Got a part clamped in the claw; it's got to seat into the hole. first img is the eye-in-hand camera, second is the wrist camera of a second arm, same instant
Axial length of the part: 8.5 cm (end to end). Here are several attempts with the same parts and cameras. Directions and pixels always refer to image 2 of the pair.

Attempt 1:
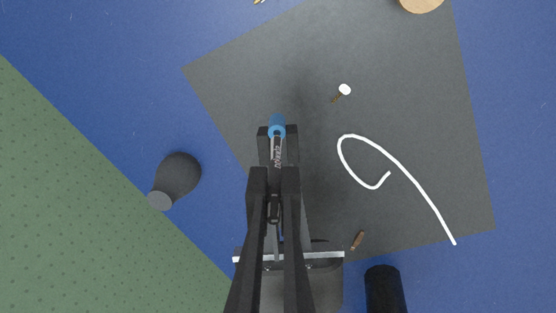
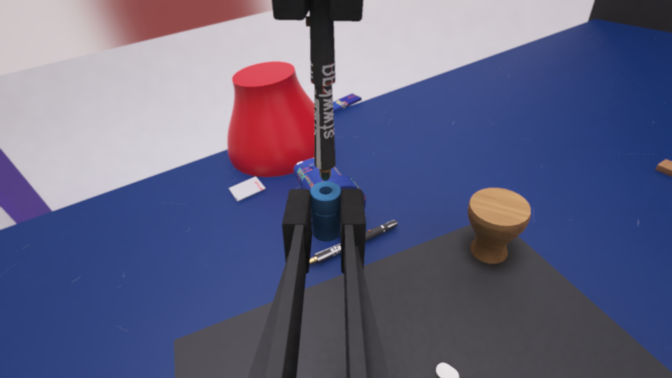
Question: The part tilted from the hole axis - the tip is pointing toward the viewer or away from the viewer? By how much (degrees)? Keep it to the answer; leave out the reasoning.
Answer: 0°
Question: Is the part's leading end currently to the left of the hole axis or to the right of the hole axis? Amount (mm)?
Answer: 0.0 mm
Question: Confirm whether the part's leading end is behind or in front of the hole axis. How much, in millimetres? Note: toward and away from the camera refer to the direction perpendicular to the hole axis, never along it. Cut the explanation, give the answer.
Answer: 0.0 mm
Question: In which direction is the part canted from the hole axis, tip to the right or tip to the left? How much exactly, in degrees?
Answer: 0°
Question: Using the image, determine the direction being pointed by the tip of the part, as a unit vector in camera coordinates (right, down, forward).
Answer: [0.00, 0.78, 0.62]

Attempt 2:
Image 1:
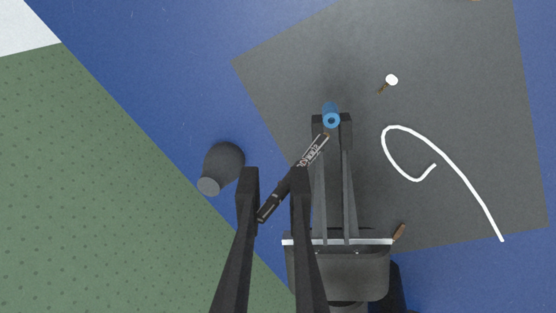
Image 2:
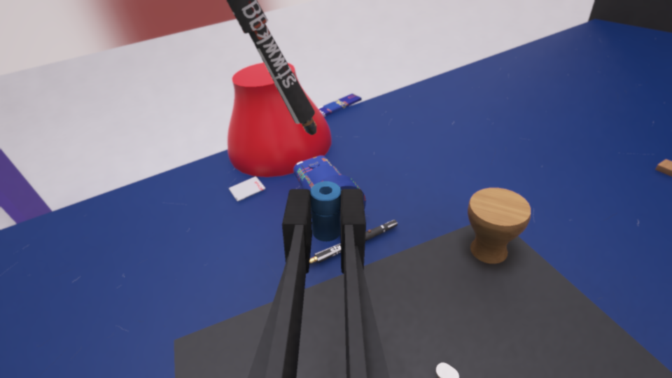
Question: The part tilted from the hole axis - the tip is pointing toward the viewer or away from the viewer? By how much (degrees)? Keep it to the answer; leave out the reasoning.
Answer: 0°
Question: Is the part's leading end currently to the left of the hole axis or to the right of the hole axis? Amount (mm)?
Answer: Left, 3.9 mm
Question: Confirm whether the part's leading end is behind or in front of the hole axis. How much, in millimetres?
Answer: Behind, 1.8 mm
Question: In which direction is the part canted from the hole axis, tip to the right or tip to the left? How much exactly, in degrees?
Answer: Right, 23°
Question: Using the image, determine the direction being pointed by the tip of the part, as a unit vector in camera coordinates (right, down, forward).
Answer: [0.39, 0.70, 0.60]

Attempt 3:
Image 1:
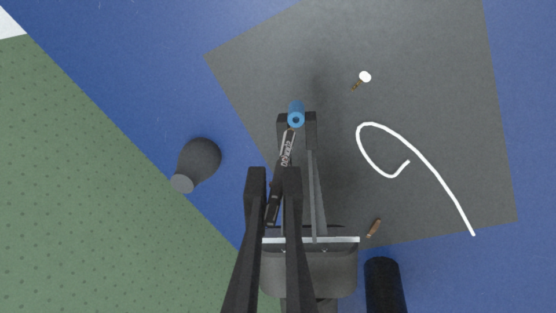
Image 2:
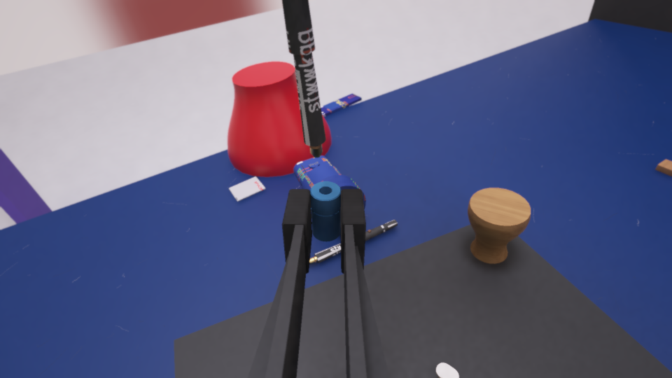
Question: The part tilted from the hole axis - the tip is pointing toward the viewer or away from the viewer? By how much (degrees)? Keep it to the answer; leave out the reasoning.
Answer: Away, 2°
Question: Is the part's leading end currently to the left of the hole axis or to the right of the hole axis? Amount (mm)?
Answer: Left, 2.9 mm
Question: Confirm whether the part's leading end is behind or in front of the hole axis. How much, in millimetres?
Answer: Behind, 0.7 mm
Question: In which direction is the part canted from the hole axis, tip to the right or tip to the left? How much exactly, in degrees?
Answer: Right, 5°
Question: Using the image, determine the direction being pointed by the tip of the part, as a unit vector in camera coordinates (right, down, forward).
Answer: [0.08, 0.75, 0.66]

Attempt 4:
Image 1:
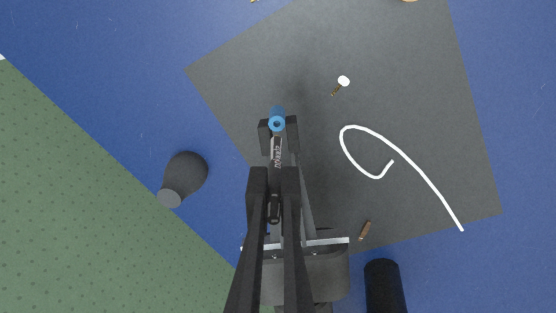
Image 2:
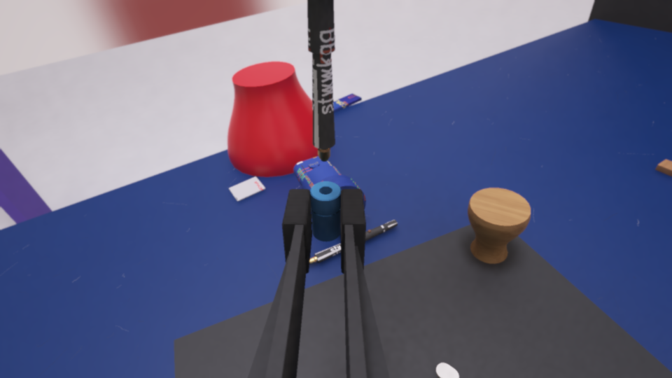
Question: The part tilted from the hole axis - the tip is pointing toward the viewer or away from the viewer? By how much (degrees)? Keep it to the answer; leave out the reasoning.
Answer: 0°
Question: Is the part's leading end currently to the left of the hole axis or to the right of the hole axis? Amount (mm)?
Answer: Left, 0.2 mm
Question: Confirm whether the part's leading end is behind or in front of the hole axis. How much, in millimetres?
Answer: In front, 2.5 mm
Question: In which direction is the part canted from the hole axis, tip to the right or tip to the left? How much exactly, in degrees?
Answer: 0°
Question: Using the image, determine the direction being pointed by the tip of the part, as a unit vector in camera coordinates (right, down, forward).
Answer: [0.00, 0.78, 0.62]

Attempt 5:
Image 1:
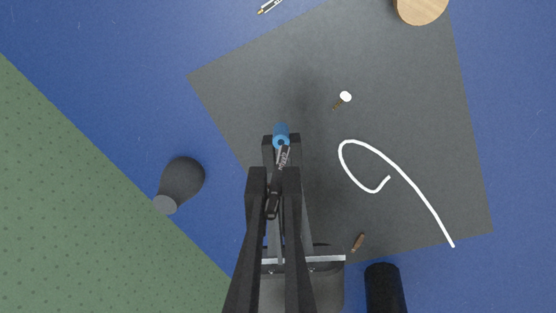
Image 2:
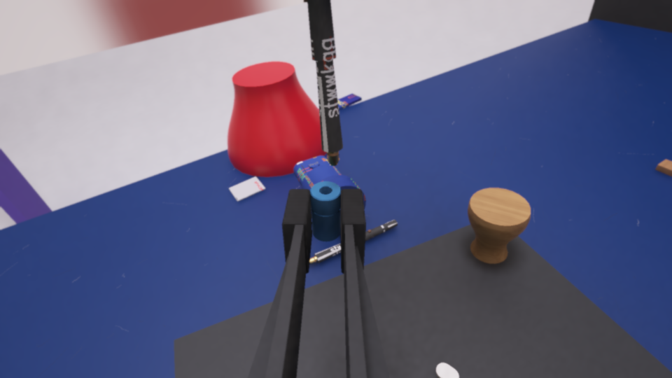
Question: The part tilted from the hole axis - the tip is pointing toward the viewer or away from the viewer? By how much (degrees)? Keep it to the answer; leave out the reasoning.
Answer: Toward, 7°
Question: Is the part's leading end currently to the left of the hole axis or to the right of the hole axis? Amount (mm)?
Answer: Right, 3.4 mm
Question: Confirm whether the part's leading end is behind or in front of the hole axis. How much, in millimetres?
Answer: Behind, 2.2 mm
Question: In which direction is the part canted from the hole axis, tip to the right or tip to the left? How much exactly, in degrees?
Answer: Right, 4°
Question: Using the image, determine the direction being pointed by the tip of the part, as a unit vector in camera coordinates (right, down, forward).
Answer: [0.08, 0.85, 0.52]
